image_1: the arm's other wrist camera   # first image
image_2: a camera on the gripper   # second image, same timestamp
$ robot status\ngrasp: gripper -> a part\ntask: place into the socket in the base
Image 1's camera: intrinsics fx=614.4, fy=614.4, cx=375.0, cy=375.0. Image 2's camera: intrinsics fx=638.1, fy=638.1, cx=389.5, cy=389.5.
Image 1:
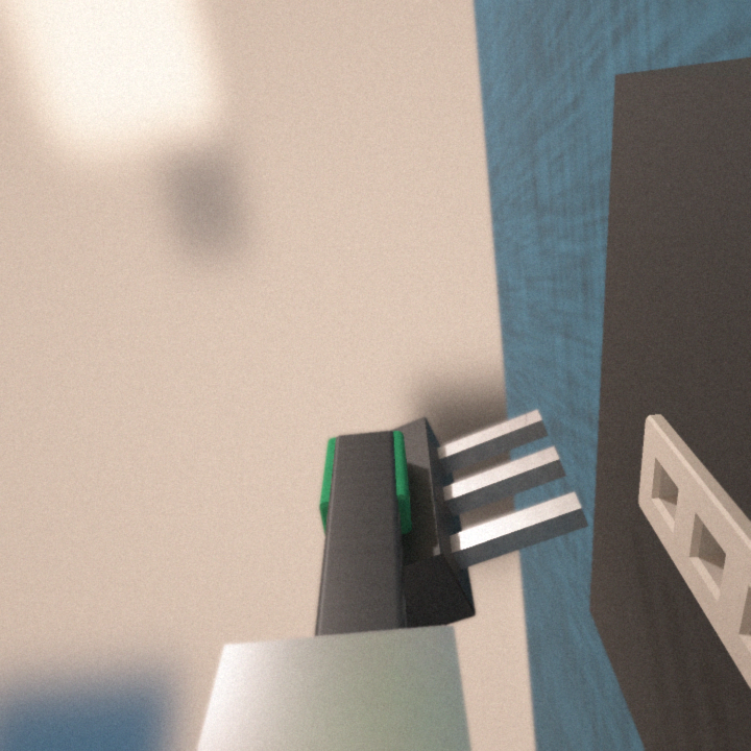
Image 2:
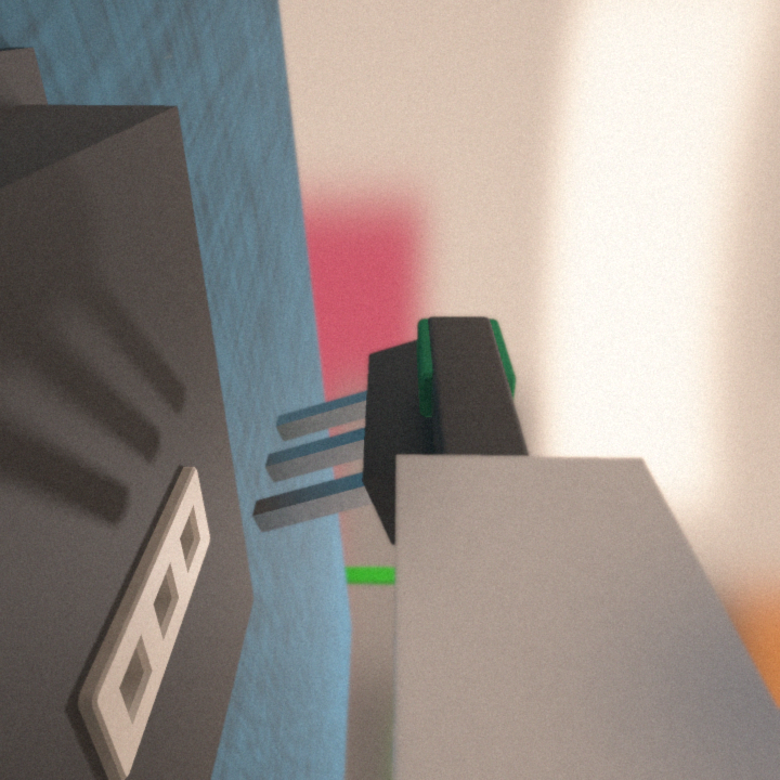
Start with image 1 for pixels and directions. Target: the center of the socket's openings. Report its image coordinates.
[706, 555]

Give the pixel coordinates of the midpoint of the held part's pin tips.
[560, 460]

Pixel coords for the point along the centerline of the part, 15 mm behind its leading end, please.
[473, 492]

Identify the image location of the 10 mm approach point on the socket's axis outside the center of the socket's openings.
[621, 563]

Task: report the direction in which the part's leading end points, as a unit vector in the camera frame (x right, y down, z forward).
[0.90, -0.38, -0.20]

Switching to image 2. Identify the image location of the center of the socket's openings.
[166, 600]

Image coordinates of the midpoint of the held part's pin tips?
[270, 468]

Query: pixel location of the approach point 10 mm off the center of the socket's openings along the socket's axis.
[238, 601]

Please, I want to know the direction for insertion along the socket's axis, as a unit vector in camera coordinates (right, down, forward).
[-1.00, -0.01, 0.01]

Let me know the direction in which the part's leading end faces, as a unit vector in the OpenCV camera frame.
[-0.95, 0.27, 0.16]

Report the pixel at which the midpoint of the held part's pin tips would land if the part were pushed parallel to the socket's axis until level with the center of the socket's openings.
[210, 467]

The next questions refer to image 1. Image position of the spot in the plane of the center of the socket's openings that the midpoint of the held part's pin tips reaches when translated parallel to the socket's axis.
[625, 454]

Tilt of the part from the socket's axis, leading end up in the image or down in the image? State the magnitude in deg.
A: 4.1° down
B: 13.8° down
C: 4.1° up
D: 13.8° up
D

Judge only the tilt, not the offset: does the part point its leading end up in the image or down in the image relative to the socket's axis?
Up

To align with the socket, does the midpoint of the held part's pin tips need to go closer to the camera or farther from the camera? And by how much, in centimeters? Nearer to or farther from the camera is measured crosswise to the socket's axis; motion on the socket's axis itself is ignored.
2.18 cm closer

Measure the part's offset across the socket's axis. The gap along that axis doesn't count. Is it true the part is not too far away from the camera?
No

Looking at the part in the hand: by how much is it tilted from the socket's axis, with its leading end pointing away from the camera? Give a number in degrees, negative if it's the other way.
-12.9

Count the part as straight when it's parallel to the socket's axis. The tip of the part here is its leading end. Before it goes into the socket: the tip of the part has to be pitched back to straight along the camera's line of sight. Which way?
Away from the lens

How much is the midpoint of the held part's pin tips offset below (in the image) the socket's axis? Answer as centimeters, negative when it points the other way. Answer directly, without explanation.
-1.45

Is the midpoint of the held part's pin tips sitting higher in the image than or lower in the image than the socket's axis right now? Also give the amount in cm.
1.45 cm higher

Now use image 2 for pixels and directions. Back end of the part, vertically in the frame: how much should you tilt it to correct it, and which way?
14.0°, down
